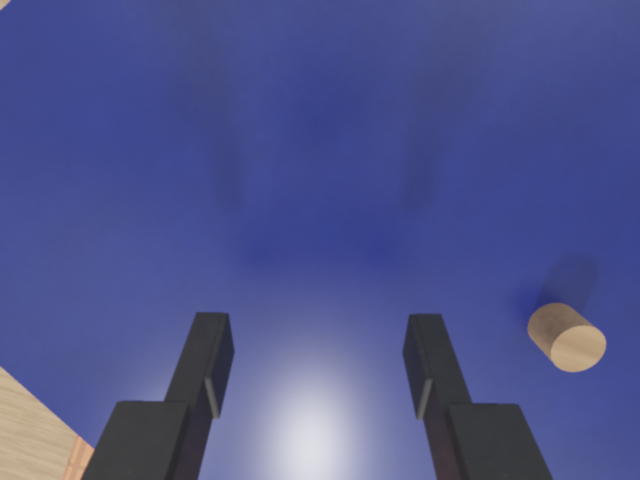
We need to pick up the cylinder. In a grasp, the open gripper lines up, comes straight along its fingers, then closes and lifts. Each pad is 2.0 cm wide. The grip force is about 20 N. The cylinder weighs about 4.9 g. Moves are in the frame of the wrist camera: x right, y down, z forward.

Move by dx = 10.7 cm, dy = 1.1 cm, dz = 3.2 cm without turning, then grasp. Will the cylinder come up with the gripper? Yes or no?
Yes

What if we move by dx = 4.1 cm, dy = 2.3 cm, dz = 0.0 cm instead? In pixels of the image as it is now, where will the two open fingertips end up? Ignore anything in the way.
(346, 394) and (519, 395)

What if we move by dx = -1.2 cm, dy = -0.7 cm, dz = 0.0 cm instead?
(200, 313) and (373, 314)

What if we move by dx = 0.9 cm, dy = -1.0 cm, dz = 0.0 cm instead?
(256, 303) and (429, 304)

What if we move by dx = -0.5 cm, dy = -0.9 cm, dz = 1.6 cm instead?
(229, 301) and (385, 302)

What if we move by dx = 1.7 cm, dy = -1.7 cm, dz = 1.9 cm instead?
(282, 280) and (435, 282)
